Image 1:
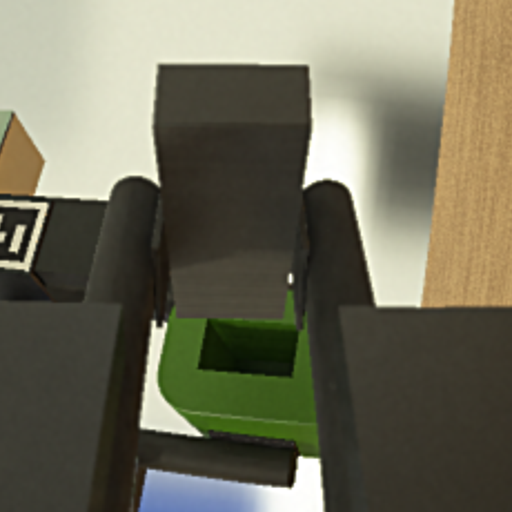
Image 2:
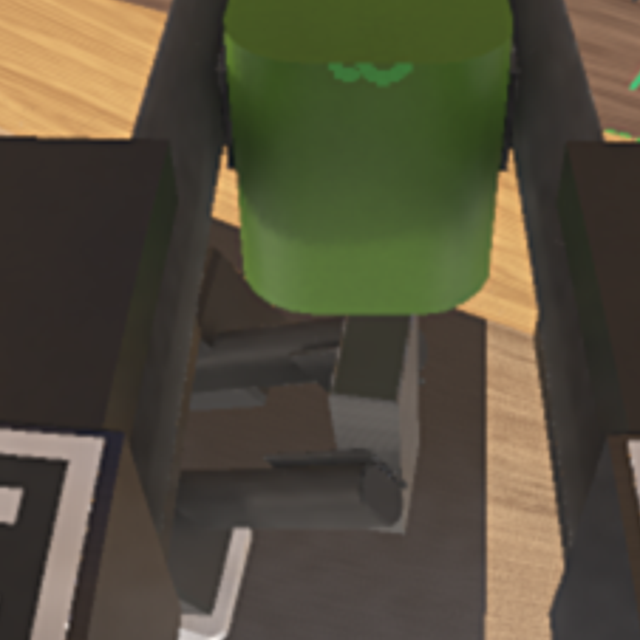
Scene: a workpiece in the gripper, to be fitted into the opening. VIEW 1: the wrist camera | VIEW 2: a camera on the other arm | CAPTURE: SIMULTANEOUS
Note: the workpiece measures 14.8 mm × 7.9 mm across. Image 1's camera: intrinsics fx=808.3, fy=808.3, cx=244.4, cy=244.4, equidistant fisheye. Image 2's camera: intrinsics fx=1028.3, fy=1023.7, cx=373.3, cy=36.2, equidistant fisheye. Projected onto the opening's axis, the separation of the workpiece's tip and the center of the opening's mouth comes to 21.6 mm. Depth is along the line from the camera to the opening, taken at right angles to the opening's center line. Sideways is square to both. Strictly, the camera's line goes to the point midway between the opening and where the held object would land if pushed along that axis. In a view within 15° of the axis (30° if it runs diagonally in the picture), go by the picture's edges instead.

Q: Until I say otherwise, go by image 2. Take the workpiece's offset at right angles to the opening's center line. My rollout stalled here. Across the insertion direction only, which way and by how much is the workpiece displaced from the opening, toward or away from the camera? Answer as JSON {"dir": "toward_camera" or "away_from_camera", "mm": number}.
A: {"dir": "away_from_camera", "mm": 2.3}
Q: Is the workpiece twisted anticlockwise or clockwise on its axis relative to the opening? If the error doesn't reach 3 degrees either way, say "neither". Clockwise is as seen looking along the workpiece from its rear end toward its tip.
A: Anticlockwise
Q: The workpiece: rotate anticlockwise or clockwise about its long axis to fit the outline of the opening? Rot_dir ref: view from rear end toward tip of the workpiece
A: Clockwise
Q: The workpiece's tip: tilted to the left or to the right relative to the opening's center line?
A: Left
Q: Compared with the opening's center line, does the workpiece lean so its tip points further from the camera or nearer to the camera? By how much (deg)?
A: 14 degrees nearer
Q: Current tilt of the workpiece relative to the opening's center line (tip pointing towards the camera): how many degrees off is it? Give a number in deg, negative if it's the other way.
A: +14
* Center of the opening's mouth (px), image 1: [248, 347]
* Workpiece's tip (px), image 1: [230, 294]
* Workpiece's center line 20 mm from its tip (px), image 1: [231, 222]
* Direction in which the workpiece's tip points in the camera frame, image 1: [-0.02, 0.48, 0.88]
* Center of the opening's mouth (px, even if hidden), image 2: [374, 210]
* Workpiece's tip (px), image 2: [373, 343]
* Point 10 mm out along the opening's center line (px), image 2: [373, 283]
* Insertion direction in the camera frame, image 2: [0.01, -0.88, -0.48]
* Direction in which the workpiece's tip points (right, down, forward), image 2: [-0.04, -0.73, -0.68]
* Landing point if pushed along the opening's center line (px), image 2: [375, 196]
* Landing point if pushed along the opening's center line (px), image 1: [261, 347]
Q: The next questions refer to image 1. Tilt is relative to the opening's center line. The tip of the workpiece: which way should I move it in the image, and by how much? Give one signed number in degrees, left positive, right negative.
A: -13°
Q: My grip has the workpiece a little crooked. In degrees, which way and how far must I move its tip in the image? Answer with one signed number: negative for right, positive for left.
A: -13°
